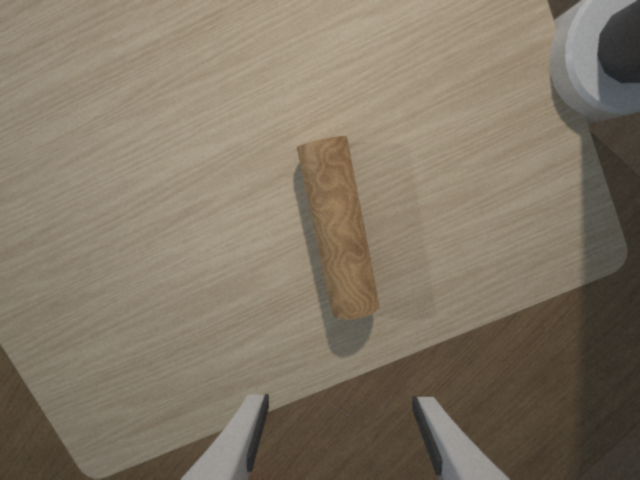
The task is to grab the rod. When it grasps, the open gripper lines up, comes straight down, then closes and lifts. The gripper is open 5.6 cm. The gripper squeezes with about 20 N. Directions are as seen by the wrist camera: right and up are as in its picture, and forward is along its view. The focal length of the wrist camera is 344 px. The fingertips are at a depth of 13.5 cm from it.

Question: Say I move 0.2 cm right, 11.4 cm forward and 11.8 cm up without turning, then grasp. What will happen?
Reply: It's held firmly, and lifts cleanly.

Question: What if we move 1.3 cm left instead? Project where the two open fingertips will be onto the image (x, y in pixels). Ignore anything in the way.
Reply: (236, 400) and (378, 402)

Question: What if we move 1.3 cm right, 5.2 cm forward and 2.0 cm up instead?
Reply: (308, 319) and (411, 320)

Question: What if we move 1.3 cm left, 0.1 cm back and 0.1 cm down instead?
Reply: (234, 405) and (378, 407)
